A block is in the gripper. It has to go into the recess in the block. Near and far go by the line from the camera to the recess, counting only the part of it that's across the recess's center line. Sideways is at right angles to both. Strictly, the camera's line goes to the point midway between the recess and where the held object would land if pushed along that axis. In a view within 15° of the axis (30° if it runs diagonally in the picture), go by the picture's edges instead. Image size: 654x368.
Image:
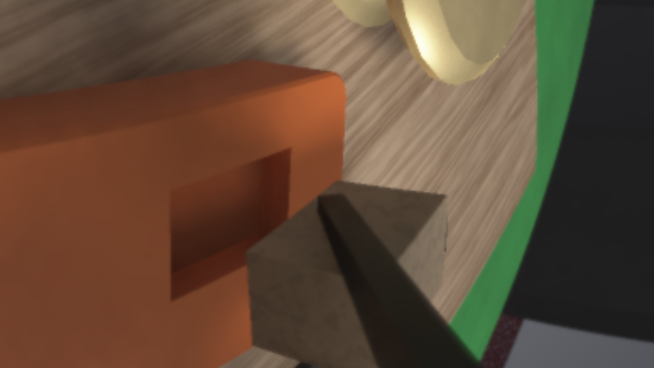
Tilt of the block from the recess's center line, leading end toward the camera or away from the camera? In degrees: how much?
toward, 3.8°

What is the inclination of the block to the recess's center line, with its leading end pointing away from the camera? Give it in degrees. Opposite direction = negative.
-3.8

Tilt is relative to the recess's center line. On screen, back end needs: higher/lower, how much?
Lower, 5.2°

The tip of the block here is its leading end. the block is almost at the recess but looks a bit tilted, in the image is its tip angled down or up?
its tip is angled down.

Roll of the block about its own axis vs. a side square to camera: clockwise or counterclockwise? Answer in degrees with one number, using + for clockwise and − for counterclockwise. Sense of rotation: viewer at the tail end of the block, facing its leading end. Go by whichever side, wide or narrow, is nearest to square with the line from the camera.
-35.3

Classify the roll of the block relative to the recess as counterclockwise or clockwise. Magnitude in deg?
counterclockwise, 5.0°

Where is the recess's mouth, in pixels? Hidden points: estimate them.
[235, 221]

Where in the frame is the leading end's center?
[297, 259]

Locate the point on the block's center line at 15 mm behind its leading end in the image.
[369, 275]

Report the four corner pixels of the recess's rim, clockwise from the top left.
[170, 190], [291, 146], [286, 243], [170, 301]

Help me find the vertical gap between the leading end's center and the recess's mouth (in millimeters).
17.1 mm

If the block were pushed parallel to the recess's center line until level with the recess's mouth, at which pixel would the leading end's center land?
[231, 234]
